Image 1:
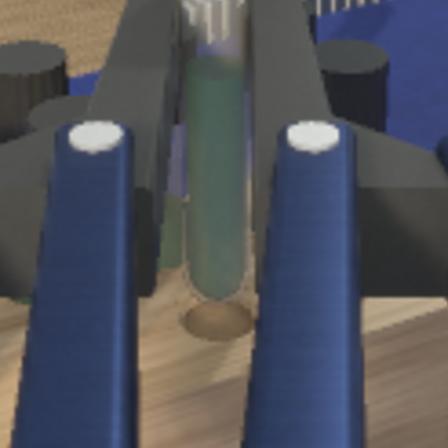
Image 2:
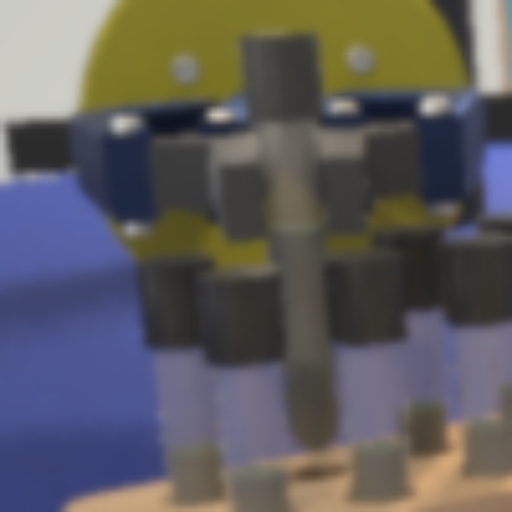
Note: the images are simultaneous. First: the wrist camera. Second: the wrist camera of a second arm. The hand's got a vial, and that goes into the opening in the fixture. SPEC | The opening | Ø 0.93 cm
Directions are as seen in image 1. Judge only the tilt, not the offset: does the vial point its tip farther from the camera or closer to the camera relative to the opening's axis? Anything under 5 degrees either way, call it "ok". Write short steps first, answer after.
If it were straight, the vial would be seen about 56° from end-on
It's seen about 56° from end-on
Its top leans 56 - 56 = 0°
Answer: ok
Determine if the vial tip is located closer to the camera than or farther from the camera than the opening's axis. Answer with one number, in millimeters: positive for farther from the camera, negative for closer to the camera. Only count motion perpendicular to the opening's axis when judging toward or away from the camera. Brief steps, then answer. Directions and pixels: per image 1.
Image 1: tip at [217, 300], opening at [219, 316]
Image 2: tip at [316, 455], opening at [316, 472]
Let g be the gap along the axis, d the offset away from image 1's camera, and s the offset to the right in image 1
s ≈ -0.3 mm
In image 1 it looks 1.9 mm out along the axis: 0.82 g + 0.57 d = 1.9
In image 2 it looks 2.4 mm out along the axis: 0.97 g - 0.23 d - 0.01 s = 2.4
Solving: g = 2.4 mm, d = -0.2 mm
Answer: -0.2
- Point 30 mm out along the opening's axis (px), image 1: [217, 105]
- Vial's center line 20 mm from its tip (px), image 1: [216, 161]
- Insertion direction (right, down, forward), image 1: [0.00, 0.94, 0.35]
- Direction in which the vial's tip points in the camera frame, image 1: [0.00, 0.94, 0.34]
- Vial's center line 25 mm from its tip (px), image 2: [300, 282]
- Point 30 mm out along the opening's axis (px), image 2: [297, 265]
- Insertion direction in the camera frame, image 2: [0.05, 0.96, 0.28]
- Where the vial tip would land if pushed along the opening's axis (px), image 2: [317, 471]
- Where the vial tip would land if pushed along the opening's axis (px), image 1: [217, 317]
